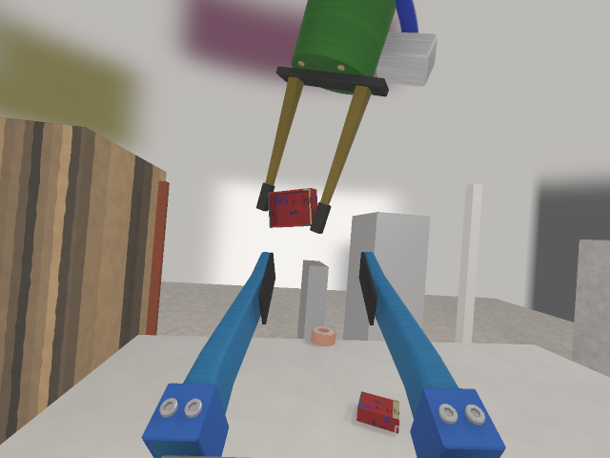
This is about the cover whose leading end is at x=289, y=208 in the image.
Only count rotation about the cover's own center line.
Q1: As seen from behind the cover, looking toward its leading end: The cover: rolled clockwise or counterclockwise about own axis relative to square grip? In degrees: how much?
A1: clockwise, 22°
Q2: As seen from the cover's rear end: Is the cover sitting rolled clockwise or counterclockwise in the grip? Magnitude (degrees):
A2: clockwise, 22°
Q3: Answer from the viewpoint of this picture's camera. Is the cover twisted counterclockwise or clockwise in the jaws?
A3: counterclockwise
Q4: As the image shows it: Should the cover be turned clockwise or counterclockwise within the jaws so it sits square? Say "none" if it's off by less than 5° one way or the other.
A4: clockwise
